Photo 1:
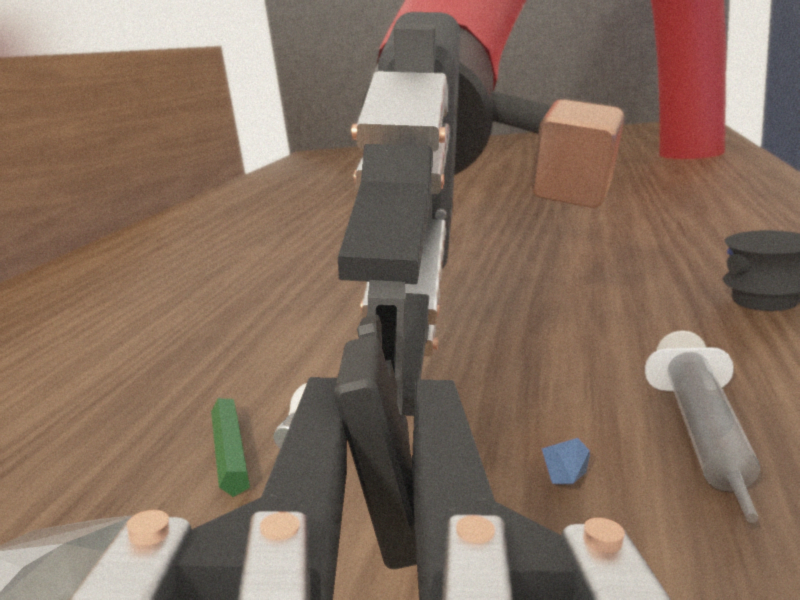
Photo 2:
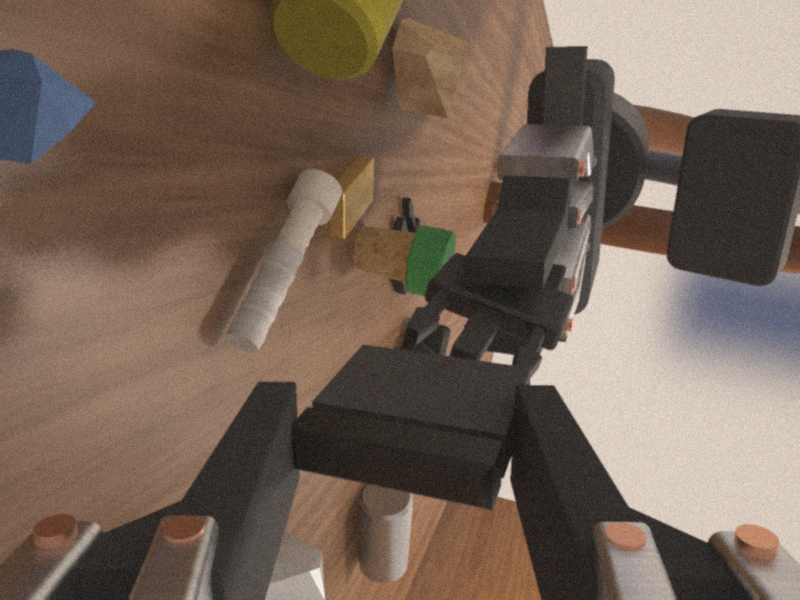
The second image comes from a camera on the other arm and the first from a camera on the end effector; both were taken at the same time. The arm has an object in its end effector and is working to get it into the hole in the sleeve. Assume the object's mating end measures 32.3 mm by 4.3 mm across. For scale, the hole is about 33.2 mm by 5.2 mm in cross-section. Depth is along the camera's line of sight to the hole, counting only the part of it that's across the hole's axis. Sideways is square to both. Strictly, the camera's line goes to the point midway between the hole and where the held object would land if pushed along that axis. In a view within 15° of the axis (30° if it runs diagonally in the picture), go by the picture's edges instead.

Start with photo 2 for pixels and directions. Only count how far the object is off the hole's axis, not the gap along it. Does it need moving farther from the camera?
Yes.
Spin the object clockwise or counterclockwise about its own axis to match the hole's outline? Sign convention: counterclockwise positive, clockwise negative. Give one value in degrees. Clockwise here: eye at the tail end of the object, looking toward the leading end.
-16
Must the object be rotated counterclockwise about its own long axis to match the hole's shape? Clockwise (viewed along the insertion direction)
No
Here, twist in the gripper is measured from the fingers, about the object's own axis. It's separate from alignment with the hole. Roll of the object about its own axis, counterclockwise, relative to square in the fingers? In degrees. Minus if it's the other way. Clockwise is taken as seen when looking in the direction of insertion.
16
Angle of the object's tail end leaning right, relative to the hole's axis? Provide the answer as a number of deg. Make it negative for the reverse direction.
1
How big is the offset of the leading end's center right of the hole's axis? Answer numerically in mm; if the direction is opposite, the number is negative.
1.9
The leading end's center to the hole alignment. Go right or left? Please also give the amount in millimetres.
Left, 1.9 mm
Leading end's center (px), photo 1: (385, 373)
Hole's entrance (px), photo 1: (384, 368)
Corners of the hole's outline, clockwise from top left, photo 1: (375, 304), (397, 305), (393, 429), (373, 429)
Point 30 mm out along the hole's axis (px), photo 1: (383, 425)
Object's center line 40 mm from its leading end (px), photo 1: (381, 457)
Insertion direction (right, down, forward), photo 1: [-0.01, -0.29, 0.96]
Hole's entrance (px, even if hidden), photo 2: (444, 373)
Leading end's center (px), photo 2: (463, 358)
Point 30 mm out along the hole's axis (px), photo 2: (478, 317)
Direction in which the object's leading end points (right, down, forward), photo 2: [-0.36, 0.37, -0.86]
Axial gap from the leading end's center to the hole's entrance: 7.8 mm
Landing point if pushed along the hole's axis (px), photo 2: (453, 374)
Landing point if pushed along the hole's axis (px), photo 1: (385, 361)
